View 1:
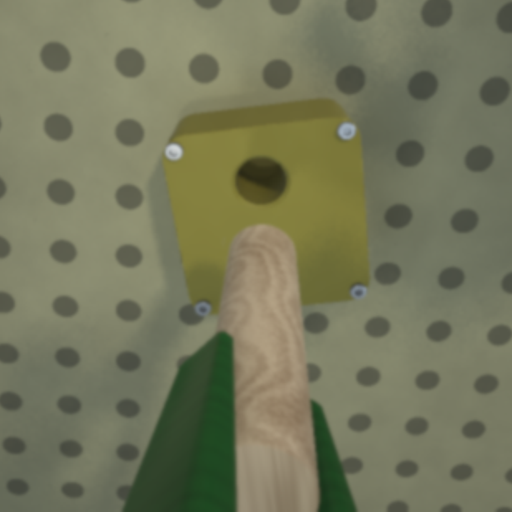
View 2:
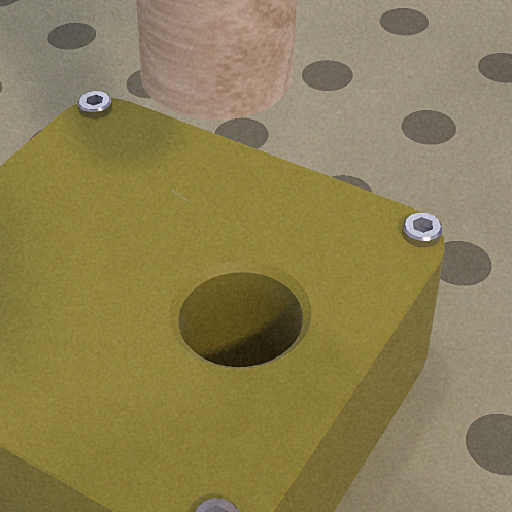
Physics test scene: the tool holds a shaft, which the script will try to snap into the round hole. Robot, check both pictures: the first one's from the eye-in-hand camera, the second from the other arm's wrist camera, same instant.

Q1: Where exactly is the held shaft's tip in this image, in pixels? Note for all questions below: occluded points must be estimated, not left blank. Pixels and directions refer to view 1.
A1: (262, 255)

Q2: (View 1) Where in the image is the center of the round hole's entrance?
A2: (260, 182)

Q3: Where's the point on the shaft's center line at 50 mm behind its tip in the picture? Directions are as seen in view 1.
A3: (257, 397)

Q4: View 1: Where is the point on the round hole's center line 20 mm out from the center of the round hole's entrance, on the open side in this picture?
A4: (262, 207)

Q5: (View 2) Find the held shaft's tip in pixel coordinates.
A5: (216, 73)

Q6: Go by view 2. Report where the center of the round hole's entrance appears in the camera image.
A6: (240, 312)

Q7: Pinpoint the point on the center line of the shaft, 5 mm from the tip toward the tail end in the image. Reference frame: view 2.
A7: (216, 40)

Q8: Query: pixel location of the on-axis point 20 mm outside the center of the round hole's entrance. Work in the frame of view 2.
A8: (235, 223)

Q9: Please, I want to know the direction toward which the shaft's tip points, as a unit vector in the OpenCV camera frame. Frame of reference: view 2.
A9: [-0.01, 0.68, 0.73]

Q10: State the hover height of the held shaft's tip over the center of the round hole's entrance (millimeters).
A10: 45 mm

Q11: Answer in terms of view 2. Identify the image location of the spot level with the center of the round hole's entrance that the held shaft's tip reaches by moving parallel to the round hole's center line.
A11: (230, 303)

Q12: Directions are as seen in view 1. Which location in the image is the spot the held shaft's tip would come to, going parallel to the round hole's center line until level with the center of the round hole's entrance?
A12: (259, 188)

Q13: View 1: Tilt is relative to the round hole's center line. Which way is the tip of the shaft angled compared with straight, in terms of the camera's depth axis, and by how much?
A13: Away from the camera, 2°

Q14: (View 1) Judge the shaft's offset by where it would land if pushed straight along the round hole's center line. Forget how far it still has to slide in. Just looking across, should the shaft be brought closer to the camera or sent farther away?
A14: closer

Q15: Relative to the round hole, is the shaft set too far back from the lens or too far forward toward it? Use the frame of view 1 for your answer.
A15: Too far back from the lens, 2 mm.

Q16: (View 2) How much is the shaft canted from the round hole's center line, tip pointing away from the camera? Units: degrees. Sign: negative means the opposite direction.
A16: 0
